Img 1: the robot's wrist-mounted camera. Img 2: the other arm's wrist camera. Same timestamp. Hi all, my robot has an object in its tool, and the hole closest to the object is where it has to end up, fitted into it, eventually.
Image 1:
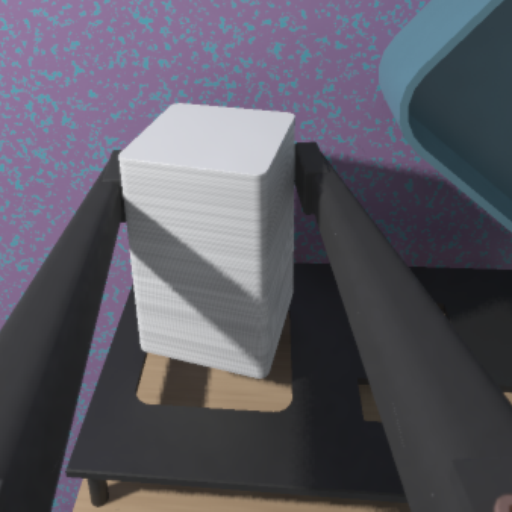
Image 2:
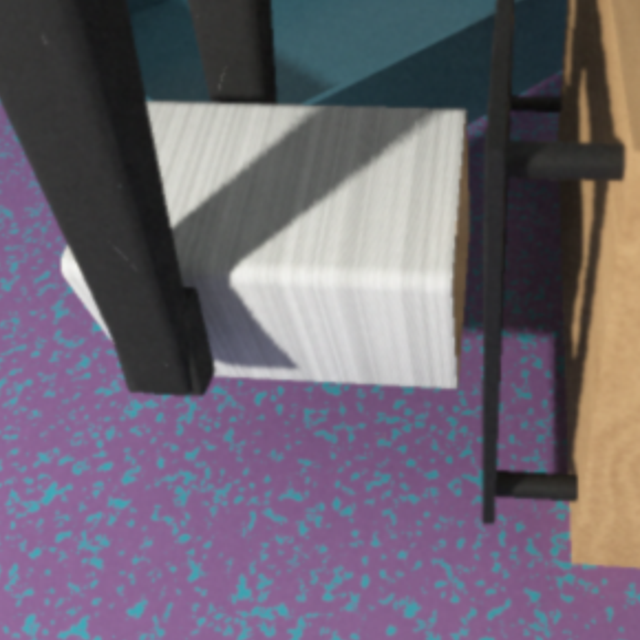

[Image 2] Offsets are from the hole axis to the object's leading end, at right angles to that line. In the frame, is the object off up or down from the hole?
down
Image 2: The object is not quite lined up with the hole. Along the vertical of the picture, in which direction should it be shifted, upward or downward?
Upward
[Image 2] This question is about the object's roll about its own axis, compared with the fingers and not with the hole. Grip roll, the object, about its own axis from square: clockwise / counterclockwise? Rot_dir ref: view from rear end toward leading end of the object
Clockwise
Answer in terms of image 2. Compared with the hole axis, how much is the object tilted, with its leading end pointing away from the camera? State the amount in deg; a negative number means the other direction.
0
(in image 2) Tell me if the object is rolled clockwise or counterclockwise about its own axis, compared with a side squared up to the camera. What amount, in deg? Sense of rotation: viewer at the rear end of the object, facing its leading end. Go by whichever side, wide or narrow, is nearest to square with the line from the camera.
34 deg counterclockwise
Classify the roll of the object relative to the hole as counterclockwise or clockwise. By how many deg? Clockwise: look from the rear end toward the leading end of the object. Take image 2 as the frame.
13 deg clockwise
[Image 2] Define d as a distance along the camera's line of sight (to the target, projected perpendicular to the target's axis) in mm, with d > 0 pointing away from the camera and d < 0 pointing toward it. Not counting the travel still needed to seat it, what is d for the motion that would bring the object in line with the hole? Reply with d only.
-5
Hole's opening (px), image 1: [218, 346]
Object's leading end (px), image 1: [220, 317]
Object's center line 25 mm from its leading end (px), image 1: [217, 254]
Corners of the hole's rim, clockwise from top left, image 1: [161, 294], [289, 299], [292, 412], [131, 403]
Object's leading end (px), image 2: [462, 252]
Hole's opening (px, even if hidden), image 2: [491, 228]
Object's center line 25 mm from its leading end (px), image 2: [335, 247]
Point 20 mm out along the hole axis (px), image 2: [386, 224]
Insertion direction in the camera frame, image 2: [1.00, 0.03, -0.08]
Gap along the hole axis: 6 mm
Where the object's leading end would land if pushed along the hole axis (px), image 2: [491, 253]
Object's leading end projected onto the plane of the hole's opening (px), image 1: [221, 330]
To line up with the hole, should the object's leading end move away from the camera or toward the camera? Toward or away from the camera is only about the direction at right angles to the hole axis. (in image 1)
Toward
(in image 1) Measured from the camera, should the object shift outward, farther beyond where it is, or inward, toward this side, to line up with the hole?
Inward
